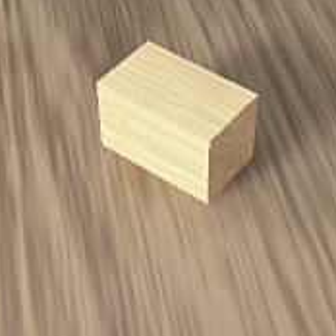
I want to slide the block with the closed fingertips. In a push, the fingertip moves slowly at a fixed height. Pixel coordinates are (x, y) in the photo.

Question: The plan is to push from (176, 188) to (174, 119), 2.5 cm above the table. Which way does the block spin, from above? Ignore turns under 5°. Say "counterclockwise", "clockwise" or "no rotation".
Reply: counterclockwise
